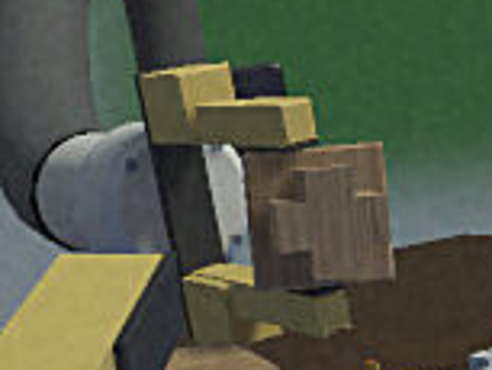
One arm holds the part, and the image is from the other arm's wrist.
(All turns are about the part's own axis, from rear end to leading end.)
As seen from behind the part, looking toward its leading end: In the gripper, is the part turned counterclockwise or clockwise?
Counterclockwise
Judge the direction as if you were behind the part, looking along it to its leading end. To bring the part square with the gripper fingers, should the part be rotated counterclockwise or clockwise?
Clockwise
